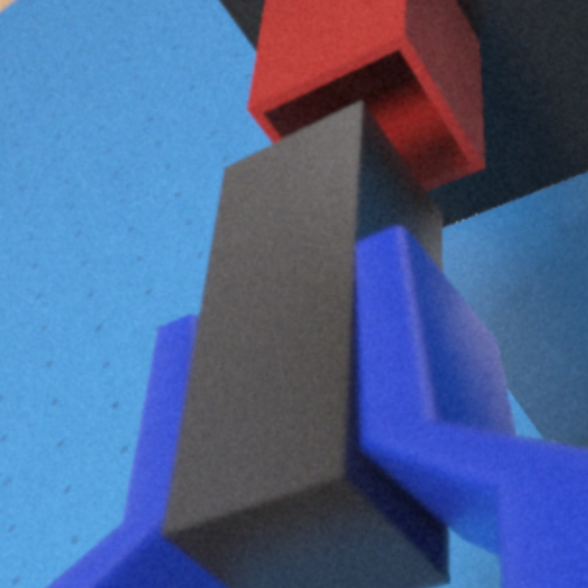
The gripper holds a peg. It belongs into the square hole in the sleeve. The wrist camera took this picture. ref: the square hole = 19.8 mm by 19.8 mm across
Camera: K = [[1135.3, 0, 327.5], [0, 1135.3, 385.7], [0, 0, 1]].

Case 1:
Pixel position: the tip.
(334, 190)
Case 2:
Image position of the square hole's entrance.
(367, 138)
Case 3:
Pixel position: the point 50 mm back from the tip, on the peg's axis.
(309, 533)
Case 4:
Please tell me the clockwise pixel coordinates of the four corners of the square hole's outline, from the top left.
(262, 113), (399, 48), (470, 163), (340, 217)
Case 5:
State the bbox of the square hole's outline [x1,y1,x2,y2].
[262, 48, 470, 217]
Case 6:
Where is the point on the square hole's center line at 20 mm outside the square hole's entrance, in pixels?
(361, 244)
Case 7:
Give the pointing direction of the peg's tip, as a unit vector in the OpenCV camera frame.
[0.05, -0.76, 0.65]
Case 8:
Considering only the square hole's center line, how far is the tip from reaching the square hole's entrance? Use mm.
11.2 mm
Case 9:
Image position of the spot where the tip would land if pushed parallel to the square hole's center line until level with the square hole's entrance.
(339, 134)
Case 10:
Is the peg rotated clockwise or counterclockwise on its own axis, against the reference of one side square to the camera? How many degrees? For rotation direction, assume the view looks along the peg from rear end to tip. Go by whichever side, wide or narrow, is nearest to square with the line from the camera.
Counterclockwise, 35 degrees
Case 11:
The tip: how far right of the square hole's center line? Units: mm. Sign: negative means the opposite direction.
-3.7
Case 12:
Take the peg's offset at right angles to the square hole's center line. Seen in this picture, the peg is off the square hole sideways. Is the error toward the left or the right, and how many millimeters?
Toward the left, 3.7 mm
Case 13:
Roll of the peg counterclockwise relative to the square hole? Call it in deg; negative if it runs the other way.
1
